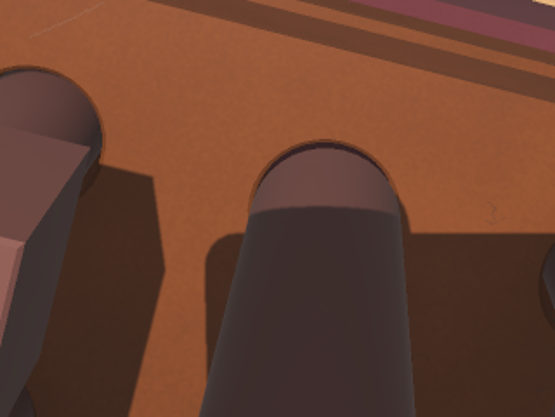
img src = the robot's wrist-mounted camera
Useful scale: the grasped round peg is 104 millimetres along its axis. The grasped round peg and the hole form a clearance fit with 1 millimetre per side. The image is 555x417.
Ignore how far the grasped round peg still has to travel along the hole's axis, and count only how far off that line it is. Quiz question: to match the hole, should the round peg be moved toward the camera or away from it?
Away from it
